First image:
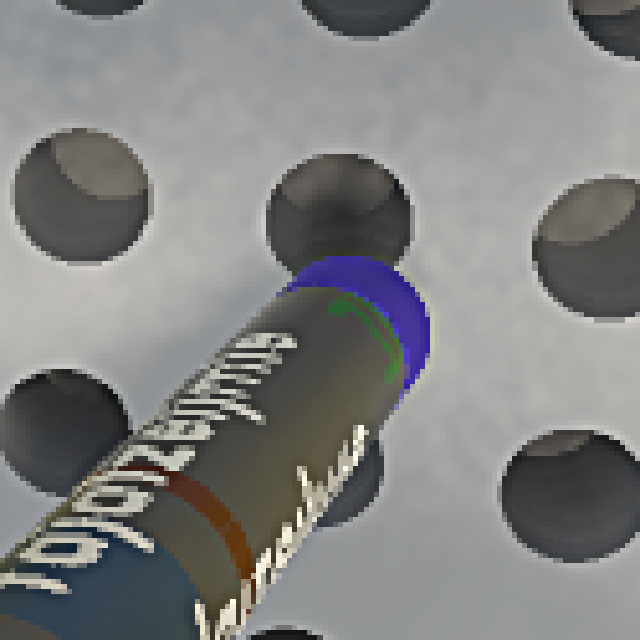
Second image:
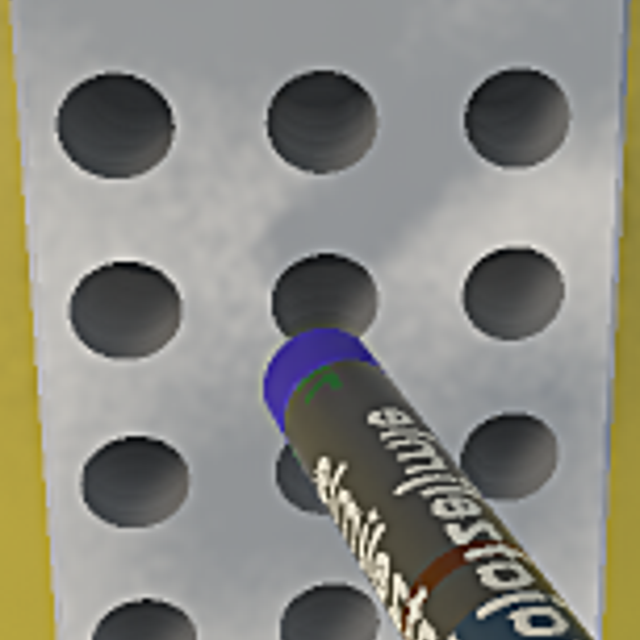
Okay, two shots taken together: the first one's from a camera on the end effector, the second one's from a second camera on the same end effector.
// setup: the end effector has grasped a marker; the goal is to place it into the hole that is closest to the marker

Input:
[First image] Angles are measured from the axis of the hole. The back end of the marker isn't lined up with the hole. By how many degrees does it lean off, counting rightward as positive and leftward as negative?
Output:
-15°

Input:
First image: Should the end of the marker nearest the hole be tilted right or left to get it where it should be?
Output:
left

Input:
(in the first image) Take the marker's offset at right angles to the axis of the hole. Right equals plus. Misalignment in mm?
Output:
1.6 mm

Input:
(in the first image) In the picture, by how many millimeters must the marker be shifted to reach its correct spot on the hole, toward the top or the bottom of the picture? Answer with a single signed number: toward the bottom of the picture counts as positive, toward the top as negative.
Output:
-2.9 mm

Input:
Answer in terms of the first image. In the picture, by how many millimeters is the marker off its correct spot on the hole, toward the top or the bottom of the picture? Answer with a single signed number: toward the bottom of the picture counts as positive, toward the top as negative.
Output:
+2.9 mm
